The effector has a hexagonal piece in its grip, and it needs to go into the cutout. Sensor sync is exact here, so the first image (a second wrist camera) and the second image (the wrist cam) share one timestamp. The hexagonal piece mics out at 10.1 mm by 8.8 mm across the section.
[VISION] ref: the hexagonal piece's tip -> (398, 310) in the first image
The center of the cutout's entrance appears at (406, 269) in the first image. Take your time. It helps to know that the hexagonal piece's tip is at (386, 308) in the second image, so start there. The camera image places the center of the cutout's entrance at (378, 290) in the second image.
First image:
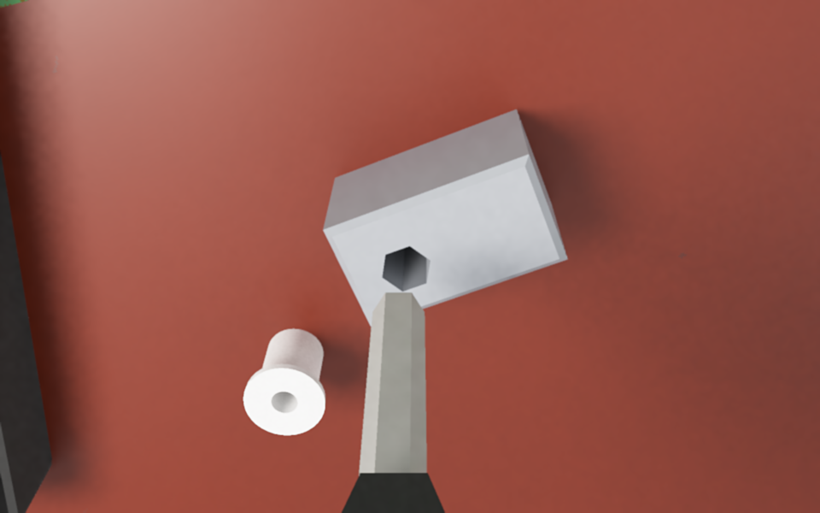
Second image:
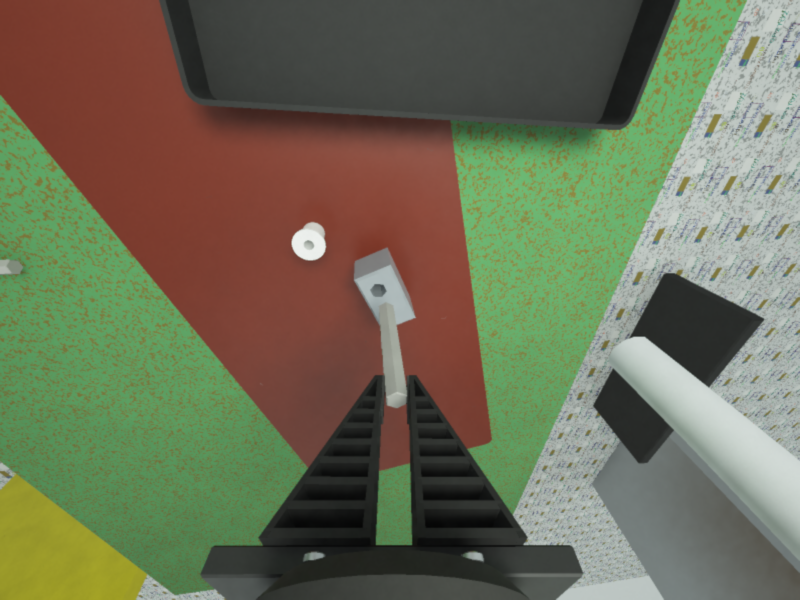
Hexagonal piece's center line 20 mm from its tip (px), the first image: (396, 369)
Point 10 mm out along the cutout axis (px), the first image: (405, 291)
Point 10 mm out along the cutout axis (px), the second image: (379, 298)
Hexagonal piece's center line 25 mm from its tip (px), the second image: (389, 334)
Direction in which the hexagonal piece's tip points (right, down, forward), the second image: [-0.11, -0.54, 0.84]
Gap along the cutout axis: 23.8 mm
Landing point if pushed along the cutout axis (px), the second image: (383, 289)
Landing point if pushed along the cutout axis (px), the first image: (401, 255)
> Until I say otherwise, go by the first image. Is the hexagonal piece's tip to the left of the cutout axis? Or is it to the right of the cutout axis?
Left
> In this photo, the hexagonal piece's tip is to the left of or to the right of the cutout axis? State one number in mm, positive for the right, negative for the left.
-1.1
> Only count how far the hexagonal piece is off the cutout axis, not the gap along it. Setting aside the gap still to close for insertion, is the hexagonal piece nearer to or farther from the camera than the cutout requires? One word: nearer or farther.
nearer
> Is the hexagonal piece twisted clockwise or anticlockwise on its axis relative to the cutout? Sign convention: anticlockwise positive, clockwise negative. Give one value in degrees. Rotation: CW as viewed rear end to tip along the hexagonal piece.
-22.6
